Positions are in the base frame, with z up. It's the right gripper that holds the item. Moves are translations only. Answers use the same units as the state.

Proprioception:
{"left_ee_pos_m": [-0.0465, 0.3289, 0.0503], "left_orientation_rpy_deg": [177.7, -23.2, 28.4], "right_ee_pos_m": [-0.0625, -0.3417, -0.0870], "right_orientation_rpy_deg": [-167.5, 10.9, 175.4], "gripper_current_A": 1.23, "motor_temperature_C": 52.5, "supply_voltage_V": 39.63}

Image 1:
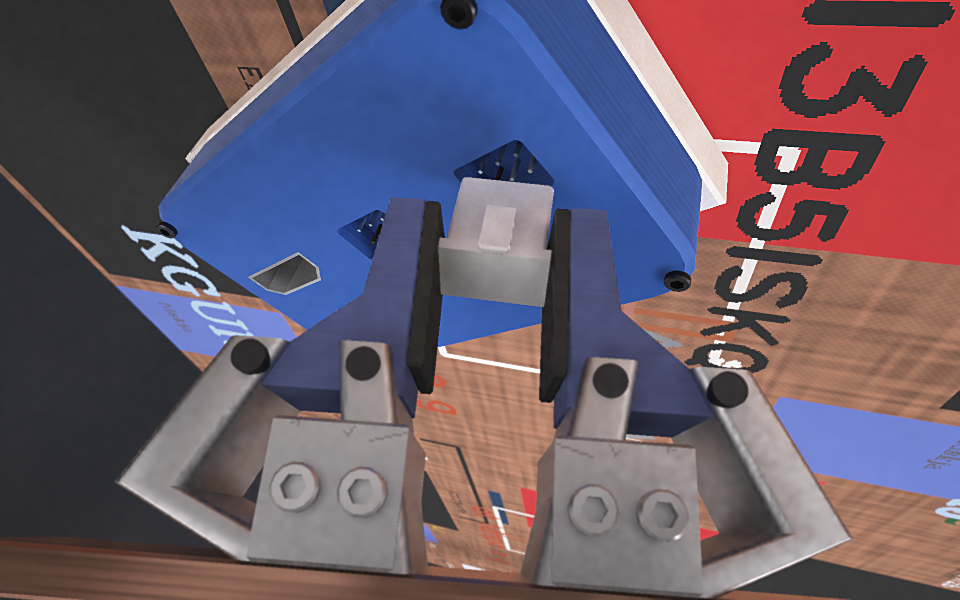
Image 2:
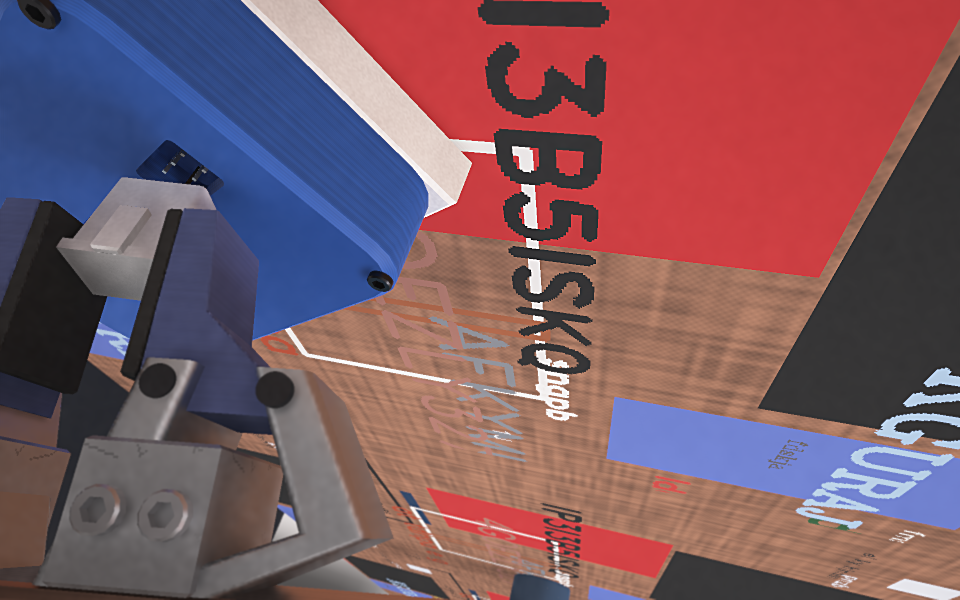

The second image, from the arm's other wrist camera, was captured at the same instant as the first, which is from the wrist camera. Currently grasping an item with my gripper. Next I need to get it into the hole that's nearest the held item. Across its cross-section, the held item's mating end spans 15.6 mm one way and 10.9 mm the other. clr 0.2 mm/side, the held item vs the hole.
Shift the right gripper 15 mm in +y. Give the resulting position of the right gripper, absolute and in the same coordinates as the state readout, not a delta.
[-0.0625, -0.3267, -0.0870]
